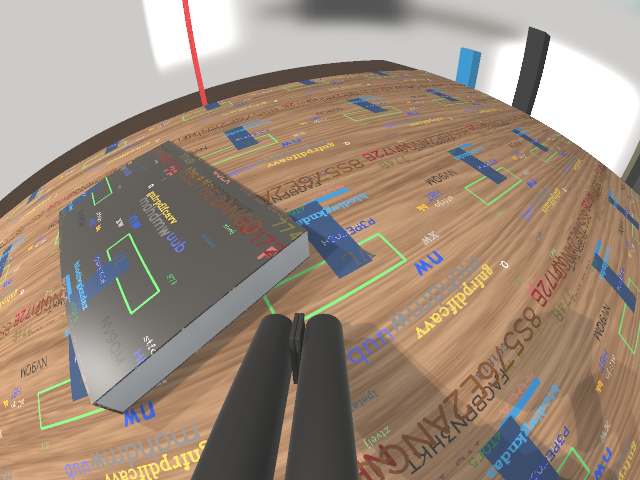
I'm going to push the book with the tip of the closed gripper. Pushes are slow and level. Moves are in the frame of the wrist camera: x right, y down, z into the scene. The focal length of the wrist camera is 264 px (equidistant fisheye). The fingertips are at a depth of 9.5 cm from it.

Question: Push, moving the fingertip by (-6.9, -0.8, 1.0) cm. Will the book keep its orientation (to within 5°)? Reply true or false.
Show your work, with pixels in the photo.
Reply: The push goes from (300, 335) to (156, 300).
In the photo, it goes mostly left.
The center of mass is at (139, 227). Projected to the push's height, it's at (136, 223).
The push's line passes below the center of mass.
Pushing left, below the center of mass, turns it clockwise.
Answer: false
